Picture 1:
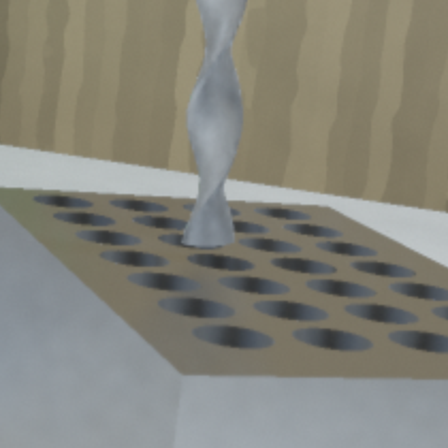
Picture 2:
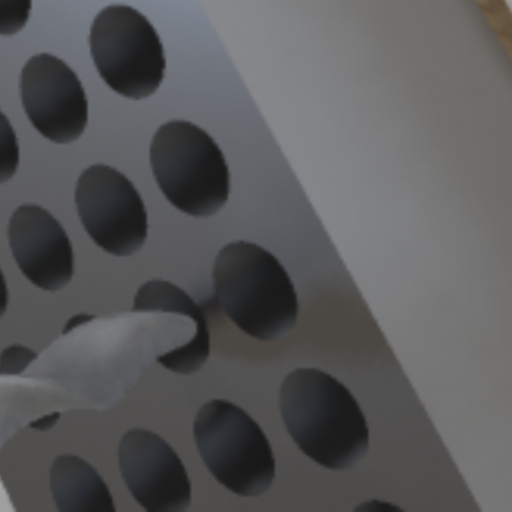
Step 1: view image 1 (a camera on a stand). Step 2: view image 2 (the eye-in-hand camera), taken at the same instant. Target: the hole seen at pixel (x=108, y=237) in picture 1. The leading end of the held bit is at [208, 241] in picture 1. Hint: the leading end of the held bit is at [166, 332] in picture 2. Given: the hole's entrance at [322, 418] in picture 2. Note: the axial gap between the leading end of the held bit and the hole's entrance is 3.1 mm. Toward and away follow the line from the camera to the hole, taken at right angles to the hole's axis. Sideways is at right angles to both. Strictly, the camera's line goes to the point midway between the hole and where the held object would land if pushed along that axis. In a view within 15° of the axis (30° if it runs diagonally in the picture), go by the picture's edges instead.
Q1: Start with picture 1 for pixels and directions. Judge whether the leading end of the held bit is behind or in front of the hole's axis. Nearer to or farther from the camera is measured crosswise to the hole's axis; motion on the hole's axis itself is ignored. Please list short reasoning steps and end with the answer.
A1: Picture 1: leading end at [208, 241], hole at [108, 237]
Picture 2: leading end at [166, 332], hole at [322, 418]
Let g be the gap along the axis, d the offset away from picture 1's camera, and s the offset to the right in picture 1
s ≈ 15.2 mm
In picture 1 it looks 1.1 mm out along the axis: 0.98 g + 0.2 d - 0.01 s = 1.1
In picture 2 it looks -16.7 mm across the axis (down is positive): 0.8 d - 0.6 s = -16.7
Solving: g = 3.2 mm, d = -9.5 mm
Answer: In front
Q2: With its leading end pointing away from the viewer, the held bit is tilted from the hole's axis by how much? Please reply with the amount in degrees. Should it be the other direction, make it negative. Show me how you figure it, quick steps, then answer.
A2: If it were straight, the held bit would be seen about 79° from end-on
It's seen about 68° from end-on
Its rear end leans 79 - 68 = 11° toward the viewer, so its leading end points away from the viewer
Answer: 11
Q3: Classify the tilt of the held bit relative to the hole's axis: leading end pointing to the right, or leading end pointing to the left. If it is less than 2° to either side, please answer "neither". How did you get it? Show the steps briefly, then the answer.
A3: Leading end at [208, 241]
30 mm back along its center line: [218, 45]
If it were straight, that would be at [233, 40]
The difference has a component of 15.5 px to the left
At about 6.96 px/mm, that's 15.5 / 6.96 = 2.2 mm
Its rear end leans asin(2.2 / 30) = 4° that way, so its leading end points to the right
Answer: Right
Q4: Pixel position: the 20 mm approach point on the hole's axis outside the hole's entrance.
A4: [122, 109]
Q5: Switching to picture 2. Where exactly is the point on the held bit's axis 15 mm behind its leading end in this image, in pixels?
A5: [75, 376]
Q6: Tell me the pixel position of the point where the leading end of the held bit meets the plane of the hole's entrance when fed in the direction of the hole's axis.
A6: [184, 318]
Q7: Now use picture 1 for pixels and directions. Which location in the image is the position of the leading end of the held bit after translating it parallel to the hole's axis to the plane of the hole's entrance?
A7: [205, 261]
